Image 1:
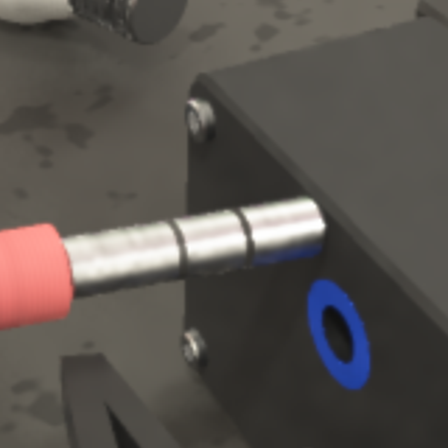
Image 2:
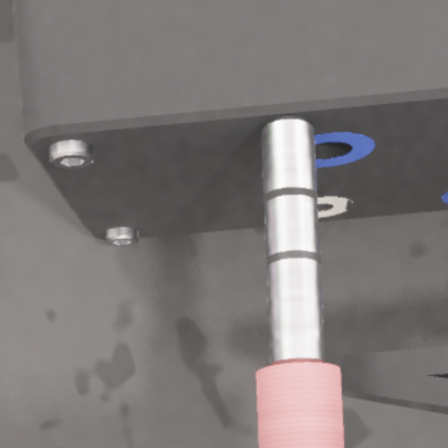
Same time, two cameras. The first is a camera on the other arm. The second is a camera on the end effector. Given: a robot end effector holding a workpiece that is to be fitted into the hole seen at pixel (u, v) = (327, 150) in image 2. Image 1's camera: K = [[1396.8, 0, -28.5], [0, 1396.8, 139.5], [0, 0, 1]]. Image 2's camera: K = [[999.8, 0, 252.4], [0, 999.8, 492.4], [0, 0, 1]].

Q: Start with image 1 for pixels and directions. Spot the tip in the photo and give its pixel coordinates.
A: x=316, y=224
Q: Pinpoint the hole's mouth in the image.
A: x=337, y=334
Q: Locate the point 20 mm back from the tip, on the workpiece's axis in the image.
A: x=144, y=255
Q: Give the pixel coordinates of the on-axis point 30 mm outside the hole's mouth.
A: x=84, y=412
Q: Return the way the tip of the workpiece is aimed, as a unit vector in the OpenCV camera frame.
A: [0.96, -0.14, 0.25]
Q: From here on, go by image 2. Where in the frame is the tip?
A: x=287, y=124
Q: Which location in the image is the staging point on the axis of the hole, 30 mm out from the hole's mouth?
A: x=346, y=379
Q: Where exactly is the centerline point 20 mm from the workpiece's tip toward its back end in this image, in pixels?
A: x=294, y=288
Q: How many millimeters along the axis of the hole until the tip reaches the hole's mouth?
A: 0.4 mm
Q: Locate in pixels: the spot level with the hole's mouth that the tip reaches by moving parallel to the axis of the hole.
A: x=287, y=121
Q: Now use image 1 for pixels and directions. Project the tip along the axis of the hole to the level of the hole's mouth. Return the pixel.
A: x=319, y=224
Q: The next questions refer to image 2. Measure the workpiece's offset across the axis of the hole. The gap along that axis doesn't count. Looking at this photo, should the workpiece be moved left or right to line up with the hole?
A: It should be moved right.
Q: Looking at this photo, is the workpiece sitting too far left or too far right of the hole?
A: It's sitting too far left.
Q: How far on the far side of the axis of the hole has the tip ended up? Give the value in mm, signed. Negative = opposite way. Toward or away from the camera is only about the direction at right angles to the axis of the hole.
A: -11.7
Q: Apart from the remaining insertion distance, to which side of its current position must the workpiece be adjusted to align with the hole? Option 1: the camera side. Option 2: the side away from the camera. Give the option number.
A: 2
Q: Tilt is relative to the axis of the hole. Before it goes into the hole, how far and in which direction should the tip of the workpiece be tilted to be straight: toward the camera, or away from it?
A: 5.1° toward the camera
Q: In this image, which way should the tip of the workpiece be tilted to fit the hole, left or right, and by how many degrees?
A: Left, 2.2 degrees
